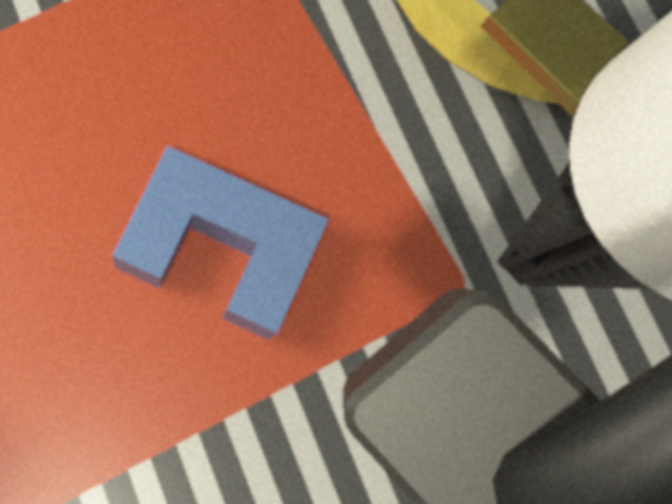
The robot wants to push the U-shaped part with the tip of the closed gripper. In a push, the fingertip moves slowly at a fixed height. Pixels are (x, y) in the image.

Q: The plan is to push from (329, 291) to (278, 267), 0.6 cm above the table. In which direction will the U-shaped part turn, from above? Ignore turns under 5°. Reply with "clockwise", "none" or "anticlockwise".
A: none
